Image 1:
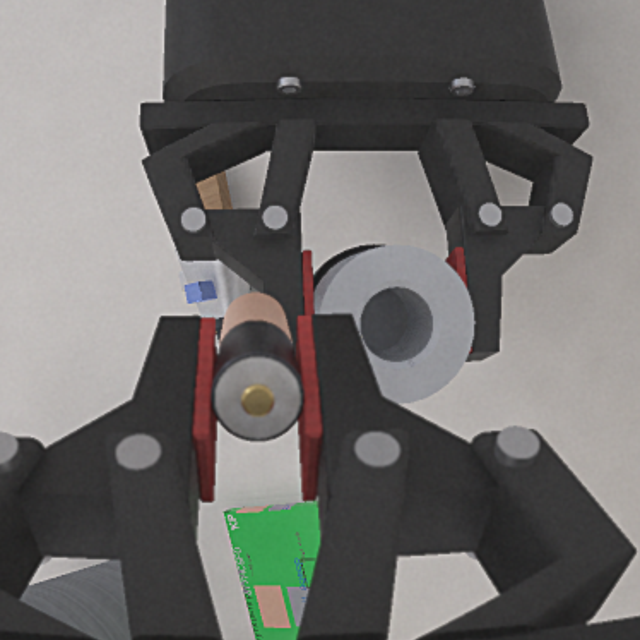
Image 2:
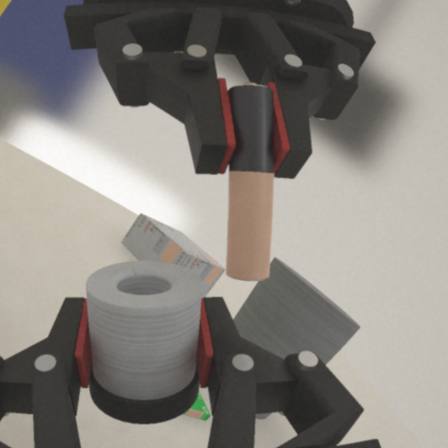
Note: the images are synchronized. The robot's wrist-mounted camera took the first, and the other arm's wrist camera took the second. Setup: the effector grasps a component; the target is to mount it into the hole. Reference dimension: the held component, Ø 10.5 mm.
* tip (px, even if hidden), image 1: (254, 323)
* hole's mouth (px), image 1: (398, 324)
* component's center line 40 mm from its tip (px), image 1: (257, 388)
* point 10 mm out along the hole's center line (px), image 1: (409, 327)
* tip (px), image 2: (247, 275)
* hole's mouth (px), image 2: (143, 280)
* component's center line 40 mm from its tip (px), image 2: (250, 105)
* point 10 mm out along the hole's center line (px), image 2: (143, 240)
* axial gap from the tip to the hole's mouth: 2 mm
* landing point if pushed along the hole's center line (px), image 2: (246, 282)
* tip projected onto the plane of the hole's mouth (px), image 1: (254, 322)
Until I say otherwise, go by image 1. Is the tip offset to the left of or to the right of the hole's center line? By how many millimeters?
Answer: left, 25 mm
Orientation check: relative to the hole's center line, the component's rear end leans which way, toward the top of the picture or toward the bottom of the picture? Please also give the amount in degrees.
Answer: down, 8°
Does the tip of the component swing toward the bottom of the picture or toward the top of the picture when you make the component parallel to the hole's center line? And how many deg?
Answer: down, 8°
